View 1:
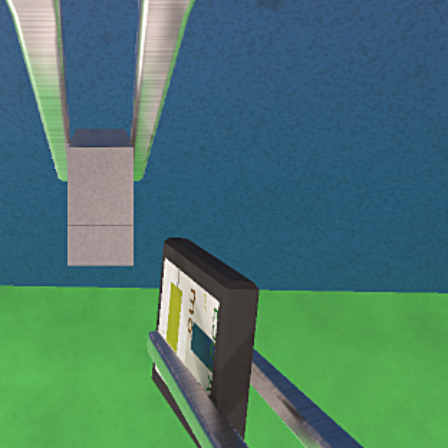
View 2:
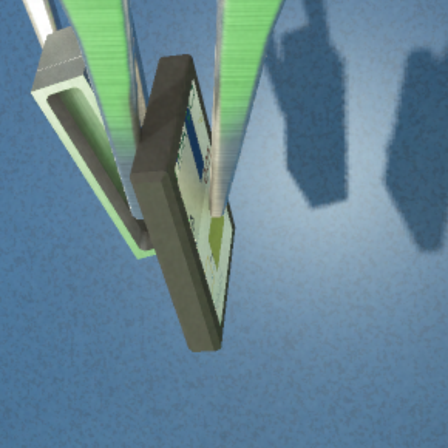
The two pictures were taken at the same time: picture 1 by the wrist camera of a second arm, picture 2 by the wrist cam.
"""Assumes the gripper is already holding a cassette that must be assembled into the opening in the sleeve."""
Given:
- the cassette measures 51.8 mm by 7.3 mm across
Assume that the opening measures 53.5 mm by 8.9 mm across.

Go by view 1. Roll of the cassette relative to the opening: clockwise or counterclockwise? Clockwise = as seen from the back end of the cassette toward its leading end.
clockwise
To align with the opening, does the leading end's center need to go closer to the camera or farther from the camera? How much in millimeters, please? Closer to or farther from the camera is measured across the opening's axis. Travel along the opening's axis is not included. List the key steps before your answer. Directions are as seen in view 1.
View 1: leading end at (206, 256), opening at (100, 238)
View 2: leading end at (200, 146), opening at (112, 175)
Let g be the gap along the axis, d the offset away from view 1's camera, and s the offset to the right in view 1
s ≈ 24.6 mm
In view 1 it looks 4.3 mm out along the axis: 0.98 g - 0.19 d + 0.01 s = 4.3
In view 2 it looks -9.5 mm out along the axis: 0.67 g + 0.61 d - 0.43 s = -9.5
Solving: g = 3.7 mm, d = -2.3 mm
Answer: farther, 2.3 mm
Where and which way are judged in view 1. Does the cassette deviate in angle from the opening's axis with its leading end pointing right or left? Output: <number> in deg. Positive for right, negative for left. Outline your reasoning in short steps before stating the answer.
Leading end at (206, 256)
20 mm back along its center line: (198, 340)
If it were straight, that would be at (205, 340)
The difference has a component of 6.9 px left
At about 4.3 px/mm, that's 6.9 / 4.3 = 1.6 mm
Its back end leans asin(1.6 / 20) = 5° that way, so its leading end points right
Answer: 5
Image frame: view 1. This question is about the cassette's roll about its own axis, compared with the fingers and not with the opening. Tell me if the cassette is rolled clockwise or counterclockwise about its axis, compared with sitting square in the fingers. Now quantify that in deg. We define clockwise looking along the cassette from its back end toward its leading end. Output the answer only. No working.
counterclockwise, 12 degrees
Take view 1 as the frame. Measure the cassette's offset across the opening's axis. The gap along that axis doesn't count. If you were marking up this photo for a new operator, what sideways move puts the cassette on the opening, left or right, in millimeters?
Left, 24.6 mm
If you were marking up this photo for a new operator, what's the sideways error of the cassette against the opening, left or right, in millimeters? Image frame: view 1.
Right, 24.6 mm
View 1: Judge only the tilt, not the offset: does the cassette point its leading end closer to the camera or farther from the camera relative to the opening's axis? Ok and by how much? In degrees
farther, 2 degrees
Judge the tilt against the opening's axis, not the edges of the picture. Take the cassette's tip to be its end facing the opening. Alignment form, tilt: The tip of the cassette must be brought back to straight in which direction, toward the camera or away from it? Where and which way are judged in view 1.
The tip must be brought back 2° toward the camera.
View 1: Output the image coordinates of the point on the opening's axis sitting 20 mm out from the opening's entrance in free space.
(100, 320)
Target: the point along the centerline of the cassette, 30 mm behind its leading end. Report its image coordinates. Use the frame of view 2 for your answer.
(184, 240)
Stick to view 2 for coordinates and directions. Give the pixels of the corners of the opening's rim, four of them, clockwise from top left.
(43, 96), (78, 85), (172, 244), (141, 252)
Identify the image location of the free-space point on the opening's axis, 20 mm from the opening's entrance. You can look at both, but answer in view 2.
(104, 234)
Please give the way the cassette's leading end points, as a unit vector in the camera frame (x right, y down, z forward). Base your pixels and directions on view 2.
[0.12, -0.69, 0.71]
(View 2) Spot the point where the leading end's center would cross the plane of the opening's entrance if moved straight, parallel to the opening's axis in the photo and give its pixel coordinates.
(201, 136)
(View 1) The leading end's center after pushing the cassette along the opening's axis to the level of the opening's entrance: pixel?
(206, 241)
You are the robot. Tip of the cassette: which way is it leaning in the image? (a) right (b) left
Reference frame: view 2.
a
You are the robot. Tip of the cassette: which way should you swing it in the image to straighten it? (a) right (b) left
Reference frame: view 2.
b
